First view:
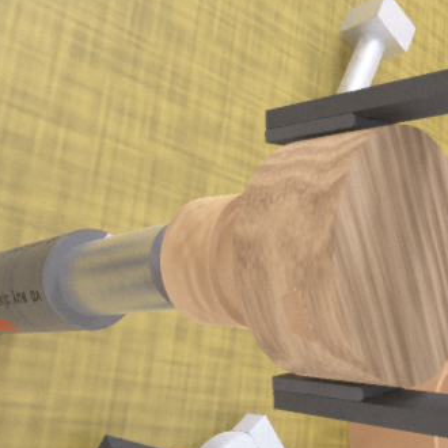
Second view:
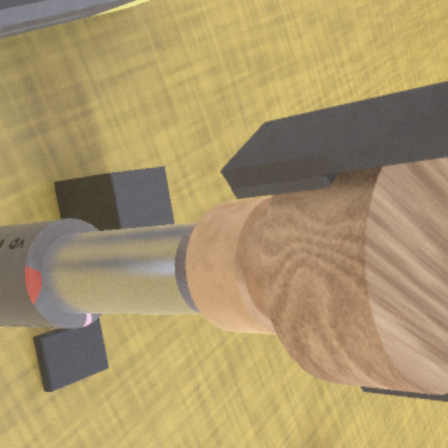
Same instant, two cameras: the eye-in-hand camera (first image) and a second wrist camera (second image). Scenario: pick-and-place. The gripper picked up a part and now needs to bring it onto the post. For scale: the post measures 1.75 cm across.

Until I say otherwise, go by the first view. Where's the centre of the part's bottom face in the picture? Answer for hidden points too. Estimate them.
(210, 261)
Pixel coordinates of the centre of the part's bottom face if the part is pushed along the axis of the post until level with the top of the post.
(188, 264)
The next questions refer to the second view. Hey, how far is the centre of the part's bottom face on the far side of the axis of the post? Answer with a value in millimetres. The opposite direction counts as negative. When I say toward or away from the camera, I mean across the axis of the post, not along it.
-0.1
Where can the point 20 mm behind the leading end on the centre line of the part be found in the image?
(319, 263)
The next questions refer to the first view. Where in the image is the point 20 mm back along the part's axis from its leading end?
(291, 259)
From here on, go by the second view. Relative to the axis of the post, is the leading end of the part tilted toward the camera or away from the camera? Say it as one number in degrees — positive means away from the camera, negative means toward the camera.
7
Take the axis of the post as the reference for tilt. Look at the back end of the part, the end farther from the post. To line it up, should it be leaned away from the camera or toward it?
Away
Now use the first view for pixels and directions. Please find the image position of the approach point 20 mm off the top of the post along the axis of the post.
(254, 253)
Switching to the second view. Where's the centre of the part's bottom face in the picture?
(236, 266)
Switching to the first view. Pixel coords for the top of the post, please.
(188, 263)
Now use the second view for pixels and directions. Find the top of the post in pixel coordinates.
(208, 268)
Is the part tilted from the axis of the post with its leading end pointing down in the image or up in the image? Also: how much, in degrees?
0 deg
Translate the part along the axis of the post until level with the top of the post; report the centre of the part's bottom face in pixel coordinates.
(207, 267)
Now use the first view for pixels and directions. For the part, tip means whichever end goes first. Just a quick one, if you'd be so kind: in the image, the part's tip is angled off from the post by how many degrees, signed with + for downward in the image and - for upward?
-5°
